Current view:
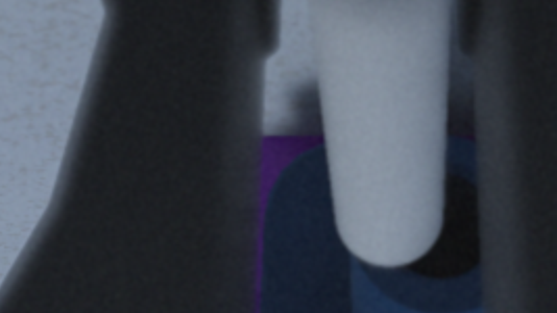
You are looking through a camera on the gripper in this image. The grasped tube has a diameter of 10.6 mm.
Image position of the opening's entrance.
(440, 221)

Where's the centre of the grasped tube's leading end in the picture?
(389, 213)

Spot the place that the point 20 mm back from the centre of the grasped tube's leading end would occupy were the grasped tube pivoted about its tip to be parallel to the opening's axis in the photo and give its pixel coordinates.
(391, 135)

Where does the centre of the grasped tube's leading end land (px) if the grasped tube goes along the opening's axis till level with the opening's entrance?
(389, 214)

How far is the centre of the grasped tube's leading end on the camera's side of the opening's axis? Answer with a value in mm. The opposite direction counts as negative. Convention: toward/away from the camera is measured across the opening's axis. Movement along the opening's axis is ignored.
-0.2

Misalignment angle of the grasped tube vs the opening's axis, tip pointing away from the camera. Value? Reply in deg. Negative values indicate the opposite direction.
-2

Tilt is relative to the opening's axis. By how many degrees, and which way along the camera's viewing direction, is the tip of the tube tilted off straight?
2° toward the camera
